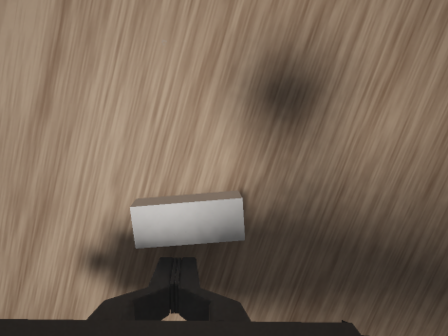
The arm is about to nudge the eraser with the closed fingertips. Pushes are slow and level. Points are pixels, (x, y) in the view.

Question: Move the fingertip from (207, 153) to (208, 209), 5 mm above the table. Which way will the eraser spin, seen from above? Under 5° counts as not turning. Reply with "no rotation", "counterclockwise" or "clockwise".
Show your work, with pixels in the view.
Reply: In the view, it goes mostly down.
The center of mass is at (188, 218).
The push's line passes right of the center of mass.
Pushing down, right of the center of mass, turns it clockwise.
Answer: clockwise
